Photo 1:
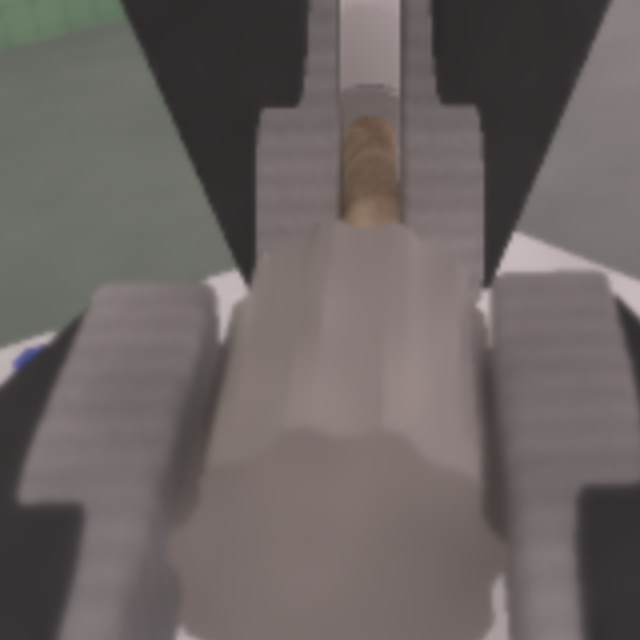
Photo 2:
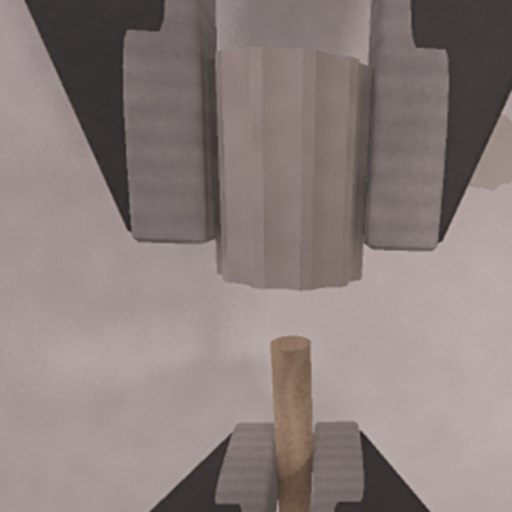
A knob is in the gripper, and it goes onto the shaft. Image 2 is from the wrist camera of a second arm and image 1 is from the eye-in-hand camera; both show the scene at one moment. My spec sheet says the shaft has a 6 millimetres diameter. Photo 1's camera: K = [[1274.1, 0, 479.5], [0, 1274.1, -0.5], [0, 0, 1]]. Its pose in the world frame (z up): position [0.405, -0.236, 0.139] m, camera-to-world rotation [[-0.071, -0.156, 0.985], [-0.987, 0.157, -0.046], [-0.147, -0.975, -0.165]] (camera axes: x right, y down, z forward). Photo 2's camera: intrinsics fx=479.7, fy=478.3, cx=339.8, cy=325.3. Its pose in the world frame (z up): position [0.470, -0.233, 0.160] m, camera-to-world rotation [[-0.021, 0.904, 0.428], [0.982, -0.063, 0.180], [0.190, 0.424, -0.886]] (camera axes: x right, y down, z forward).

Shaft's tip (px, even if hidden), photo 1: (371, 333)
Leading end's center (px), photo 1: (359, 334)
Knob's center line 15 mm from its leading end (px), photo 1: (347, 469)
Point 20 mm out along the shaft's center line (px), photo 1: (372, 488)
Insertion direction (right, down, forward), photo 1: [-0.09, -0.26, 0.96]
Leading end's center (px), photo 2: (290, 273)
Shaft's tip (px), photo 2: (290, 342)
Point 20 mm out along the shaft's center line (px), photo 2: (285, 204)
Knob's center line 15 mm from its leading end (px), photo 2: (291, 147)
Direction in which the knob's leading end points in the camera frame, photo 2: [-0.04, 0.95, 0.31]
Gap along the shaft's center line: 12.1 mm
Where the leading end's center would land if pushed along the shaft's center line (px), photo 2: (293, 361)
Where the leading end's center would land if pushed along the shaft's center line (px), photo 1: (360, 256)
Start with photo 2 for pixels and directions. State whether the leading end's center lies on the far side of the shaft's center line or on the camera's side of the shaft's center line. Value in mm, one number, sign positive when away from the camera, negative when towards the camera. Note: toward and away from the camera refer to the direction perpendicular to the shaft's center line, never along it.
-6.9
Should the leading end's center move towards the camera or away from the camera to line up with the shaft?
Away
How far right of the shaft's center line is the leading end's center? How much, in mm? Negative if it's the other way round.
0.3
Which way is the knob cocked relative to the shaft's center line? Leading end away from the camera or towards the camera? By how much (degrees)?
1° towards
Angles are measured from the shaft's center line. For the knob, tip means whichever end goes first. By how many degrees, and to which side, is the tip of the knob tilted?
2° to the left
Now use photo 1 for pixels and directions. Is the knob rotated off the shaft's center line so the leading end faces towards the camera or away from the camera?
Towards
